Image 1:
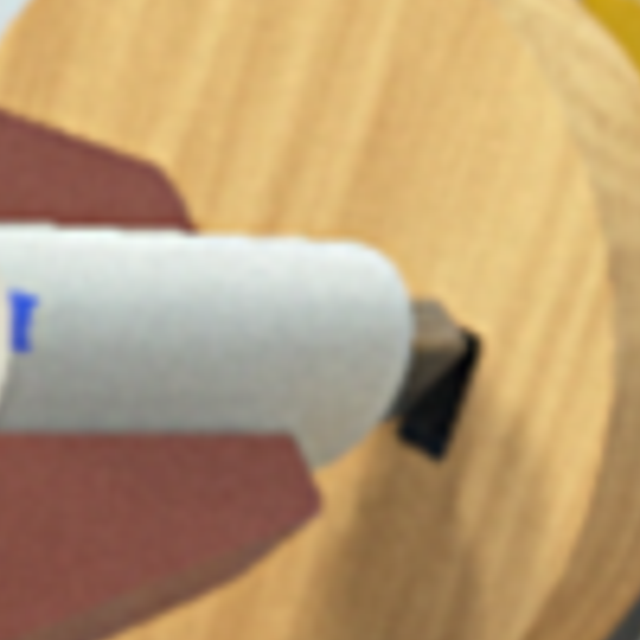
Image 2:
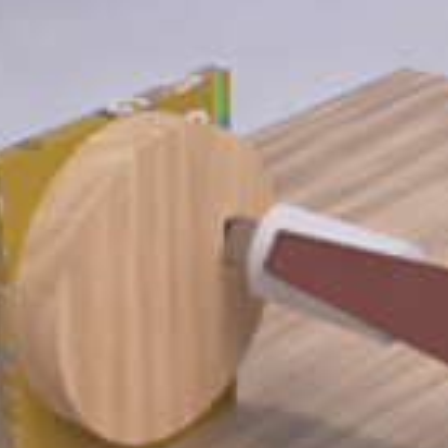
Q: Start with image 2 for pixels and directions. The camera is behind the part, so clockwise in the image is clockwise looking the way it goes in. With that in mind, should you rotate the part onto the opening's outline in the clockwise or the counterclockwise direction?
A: Rotate it in the counterclockwise direction.

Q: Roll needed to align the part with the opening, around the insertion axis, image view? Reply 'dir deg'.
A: ccw 28

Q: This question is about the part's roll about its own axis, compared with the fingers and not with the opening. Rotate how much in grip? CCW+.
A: -6°

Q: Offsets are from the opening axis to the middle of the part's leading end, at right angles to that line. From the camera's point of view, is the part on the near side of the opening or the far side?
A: The near side.

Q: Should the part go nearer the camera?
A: No

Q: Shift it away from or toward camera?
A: Away
